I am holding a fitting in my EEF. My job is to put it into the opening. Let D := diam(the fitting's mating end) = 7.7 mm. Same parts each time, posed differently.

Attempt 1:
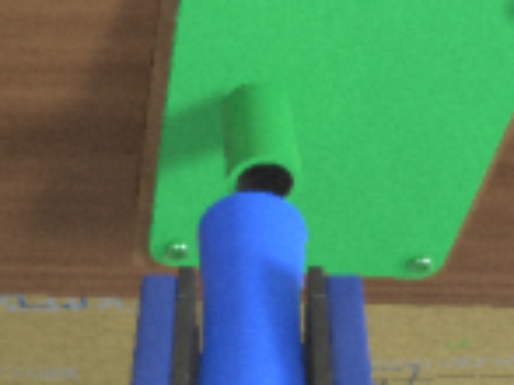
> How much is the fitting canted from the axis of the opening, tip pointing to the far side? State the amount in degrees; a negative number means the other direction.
9
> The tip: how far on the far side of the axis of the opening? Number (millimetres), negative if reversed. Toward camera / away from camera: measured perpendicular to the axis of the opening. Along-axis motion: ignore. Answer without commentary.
1
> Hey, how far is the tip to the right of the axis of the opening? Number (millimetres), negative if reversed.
-2
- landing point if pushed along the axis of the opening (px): x=250, y=188

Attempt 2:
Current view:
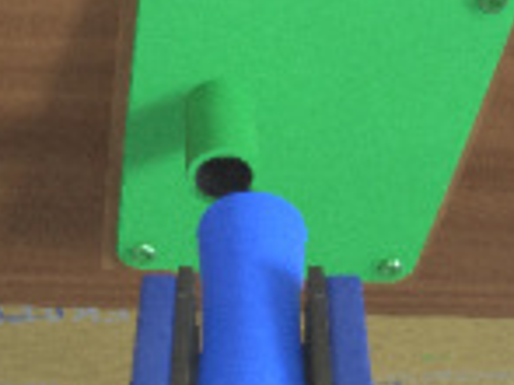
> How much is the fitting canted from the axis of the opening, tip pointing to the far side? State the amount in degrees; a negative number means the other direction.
7
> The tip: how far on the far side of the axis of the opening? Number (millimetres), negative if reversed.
2
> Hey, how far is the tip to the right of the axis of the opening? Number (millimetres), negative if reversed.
4
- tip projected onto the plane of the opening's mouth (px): x=249, y=184
